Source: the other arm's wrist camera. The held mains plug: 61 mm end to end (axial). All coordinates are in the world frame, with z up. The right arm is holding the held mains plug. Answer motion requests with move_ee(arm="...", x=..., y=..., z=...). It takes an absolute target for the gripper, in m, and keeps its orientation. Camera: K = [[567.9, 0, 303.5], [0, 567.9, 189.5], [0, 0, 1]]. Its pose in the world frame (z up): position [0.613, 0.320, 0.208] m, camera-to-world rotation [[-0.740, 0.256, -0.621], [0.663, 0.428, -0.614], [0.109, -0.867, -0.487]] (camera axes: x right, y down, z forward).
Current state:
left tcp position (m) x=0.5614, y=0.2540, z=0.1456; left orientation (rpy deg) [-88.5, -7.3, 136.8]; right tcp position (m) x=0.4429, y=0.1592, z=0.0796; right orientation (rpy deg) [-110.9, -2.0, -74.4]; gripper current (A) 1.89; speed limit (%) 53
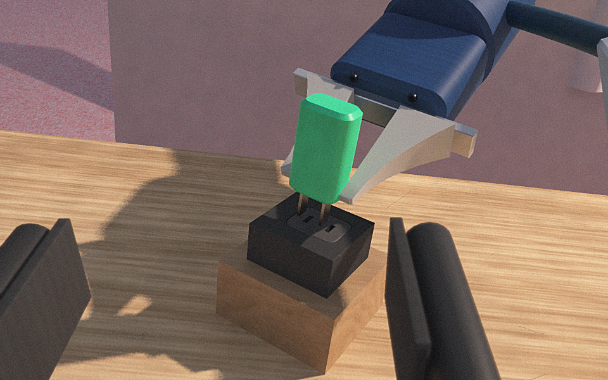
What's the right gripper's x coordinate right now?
0.4429
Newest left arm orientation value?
[-88.5, -7.3, 136.8]
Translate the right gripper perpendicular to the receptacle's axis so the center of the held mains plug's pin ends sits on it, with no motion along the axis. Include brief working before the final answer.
Now at x=0.4429, y=0.1592, z=0.0796
Move by x=-0.0037, y=0.0017, z=0.0000
x: 0.4429 - 0.0037 = 0.4392
y: 0.1592 + 0.0017 = 0.1609
z: 0.0796 + 0.0000 = 0.0796
=> move_ee(arm="right", x=0.4392, y=0.1609, z=0.0796)
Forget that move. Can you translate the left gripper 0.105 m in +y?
move_ee(arm="left", x=0.5614, y=0.3590, z=0.1456)
